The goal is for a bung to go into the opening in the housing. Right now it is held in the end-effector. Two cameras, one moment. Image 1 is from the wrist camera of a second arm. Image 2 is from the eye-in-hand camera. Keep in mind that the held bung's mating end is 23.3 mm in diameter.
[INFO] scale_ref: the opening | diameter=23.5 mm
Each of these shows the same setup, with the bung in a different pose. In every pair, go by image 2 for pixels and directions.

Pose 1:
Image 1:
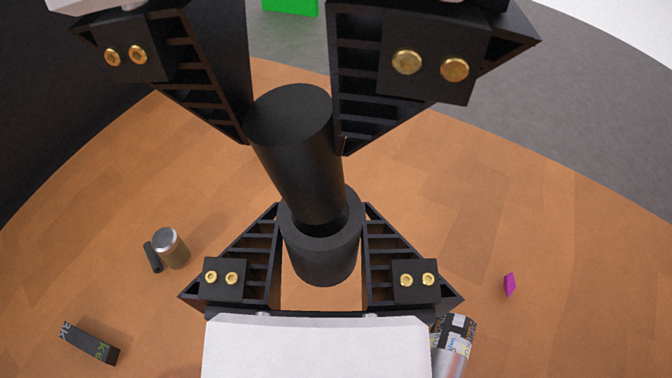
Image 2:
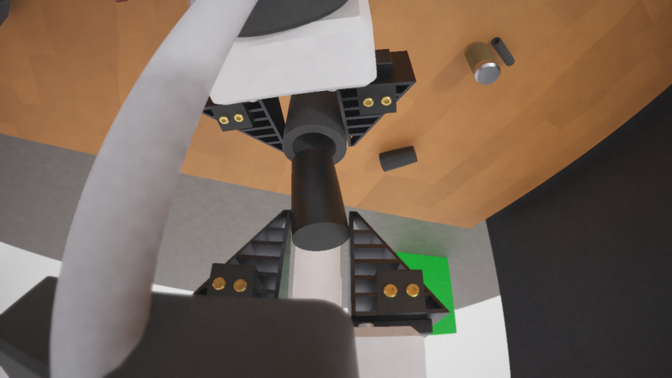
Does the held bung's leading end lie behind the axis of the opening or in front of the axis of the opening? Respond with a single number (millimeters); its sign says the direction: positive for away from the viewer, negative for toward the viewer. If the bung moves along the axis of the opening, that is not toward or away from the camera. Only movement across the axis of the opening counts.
-2.1
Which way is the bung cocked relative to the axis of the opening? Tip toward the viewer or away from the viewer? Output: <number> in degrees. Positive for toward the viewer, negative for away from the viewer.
-3

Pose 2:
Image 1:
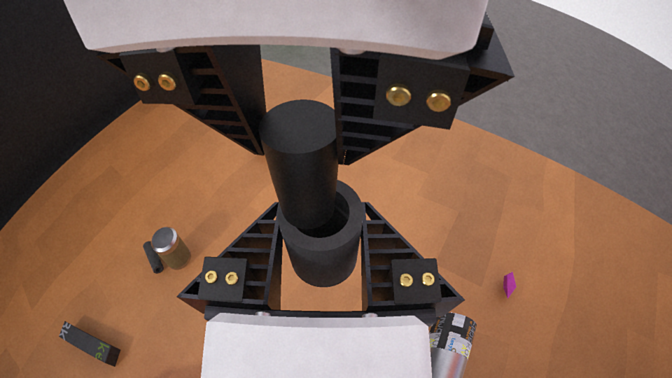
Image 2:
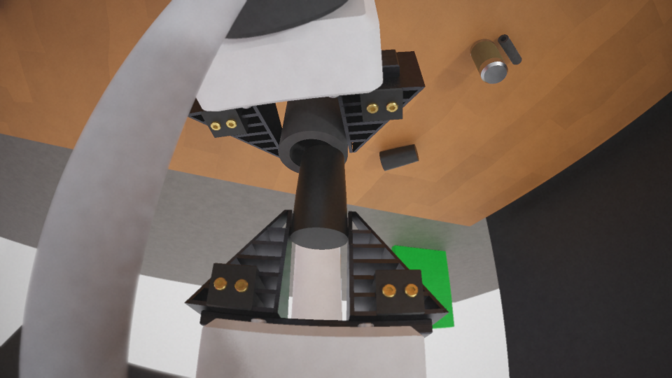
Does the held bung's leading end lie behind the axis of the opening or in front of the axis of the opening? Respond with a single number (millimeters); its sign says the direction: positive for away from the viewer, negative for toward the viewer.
0.5
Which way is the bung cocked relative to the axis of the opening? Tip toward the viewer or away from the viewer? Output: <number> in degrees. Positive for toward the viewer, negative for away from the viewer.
3

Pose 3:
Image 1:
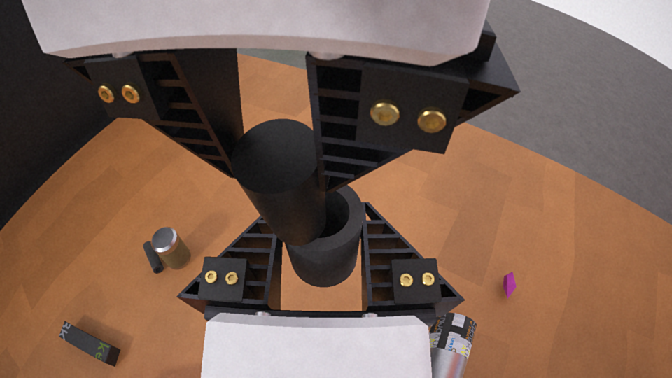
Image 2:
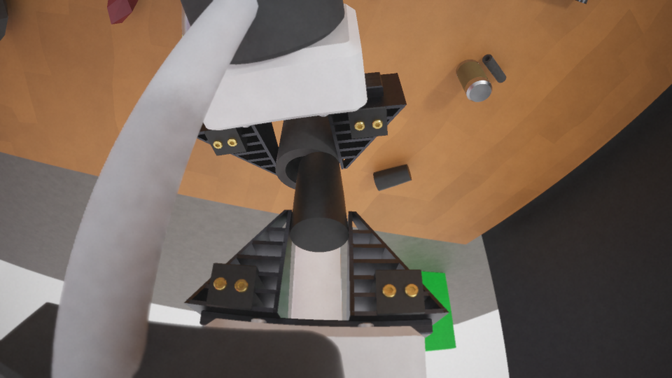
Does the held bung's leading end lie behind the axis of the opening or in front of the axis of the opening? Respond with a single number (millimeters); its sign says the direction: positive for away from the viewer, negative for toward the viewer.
-7.7
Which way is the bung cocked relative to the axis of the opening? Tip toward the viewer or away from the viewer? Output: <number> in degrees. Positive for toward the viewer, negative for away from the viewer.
-6

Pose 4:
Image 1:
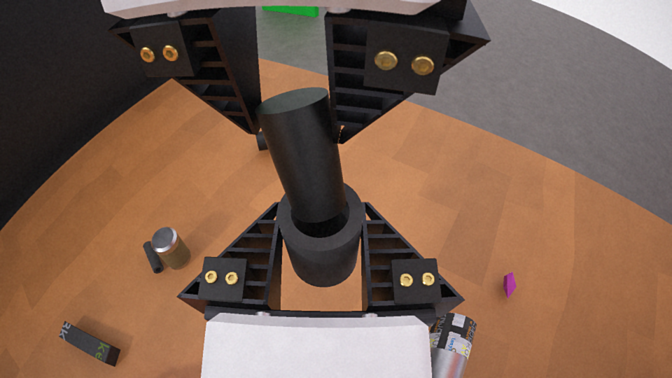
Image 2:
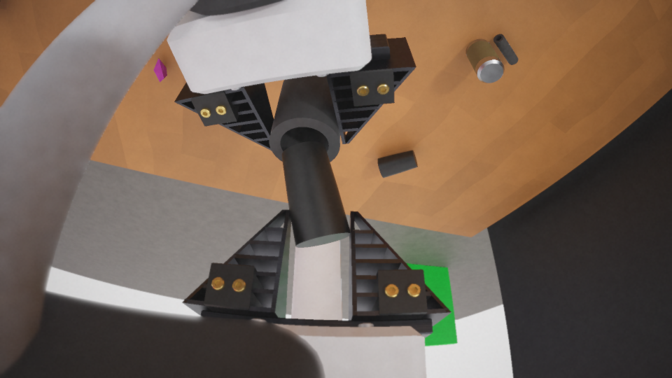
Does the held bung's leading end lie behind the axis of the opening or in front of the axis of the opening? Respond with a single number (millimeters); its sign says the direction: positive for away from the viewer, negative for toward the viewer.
0.0
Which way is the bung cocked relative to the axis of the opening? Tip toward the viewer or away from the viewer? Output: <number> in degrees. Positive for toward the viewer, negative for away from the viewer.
18

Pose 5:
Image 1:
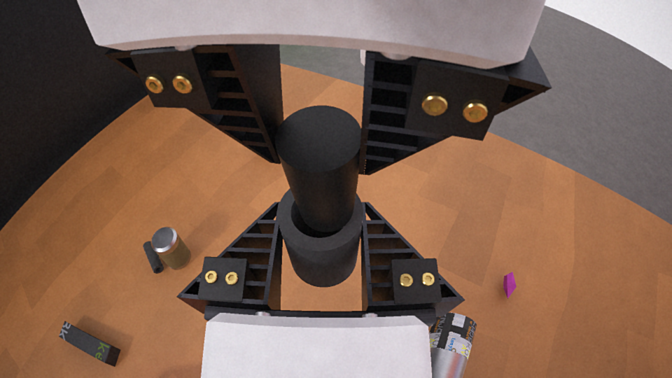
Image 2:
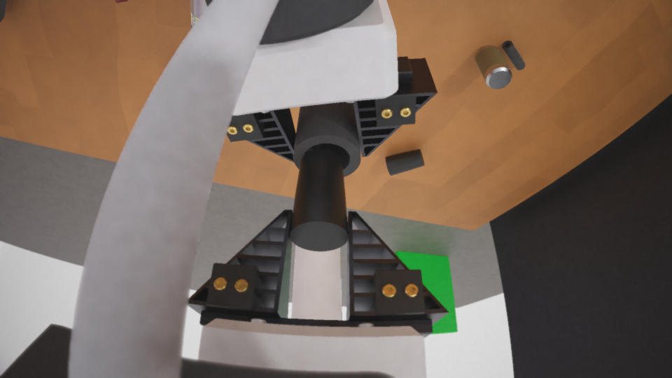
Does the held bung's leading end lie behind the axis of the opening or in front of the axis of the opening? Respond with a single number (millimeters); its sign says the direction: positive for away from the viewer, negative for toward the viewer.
1.0
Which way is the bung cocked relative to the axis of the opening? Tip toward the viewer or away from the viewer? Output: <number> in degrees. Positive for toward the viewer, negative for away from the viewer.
-4

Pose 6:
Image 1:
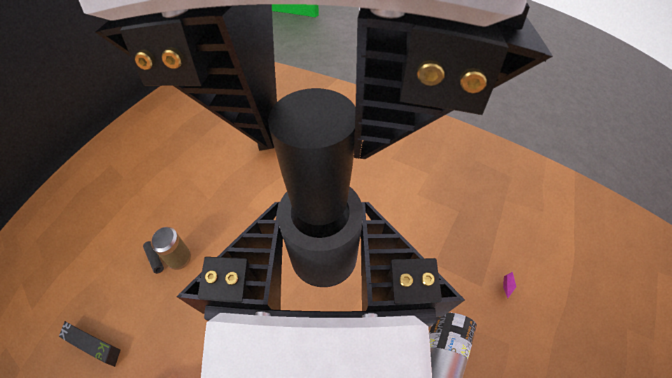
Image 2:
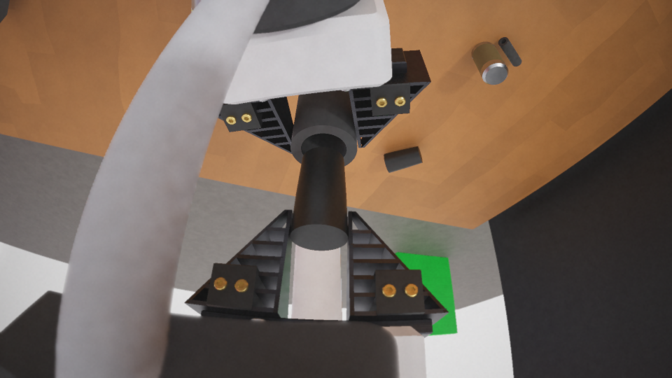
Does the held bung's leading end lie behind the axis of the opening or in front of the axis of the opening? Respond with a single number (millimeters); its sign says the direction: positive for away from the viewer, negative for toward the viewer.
0.0
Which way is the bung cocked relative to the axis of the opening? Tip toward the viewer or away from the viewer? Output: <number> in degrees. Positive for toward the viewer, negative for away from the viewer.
0
